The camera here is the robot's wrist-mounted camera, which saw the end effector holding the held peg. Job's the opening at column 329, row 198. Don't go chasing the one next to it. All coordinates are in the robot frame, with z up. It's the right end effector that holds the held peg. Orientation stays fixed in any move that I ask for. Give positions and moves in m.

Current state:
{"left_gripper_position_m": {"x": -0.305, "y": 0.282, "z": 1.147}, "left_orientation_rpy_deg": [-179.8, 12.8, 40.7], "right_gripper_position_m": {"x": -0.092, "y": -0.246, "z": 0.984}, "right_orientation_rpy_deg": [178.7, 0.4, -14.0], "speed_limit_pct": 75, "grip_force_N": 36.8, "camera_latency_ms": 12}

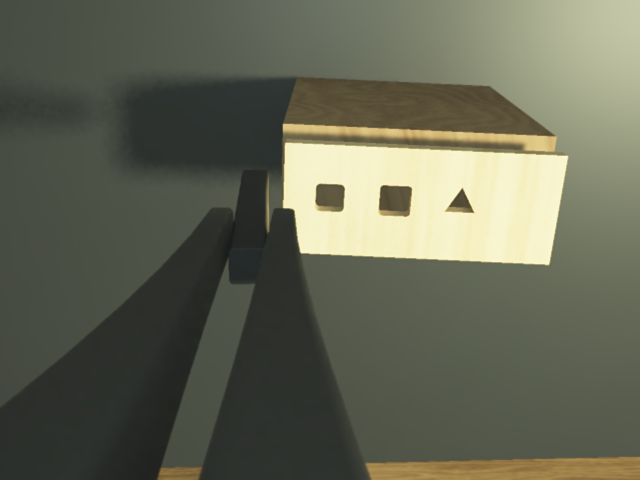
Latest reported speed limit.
75%
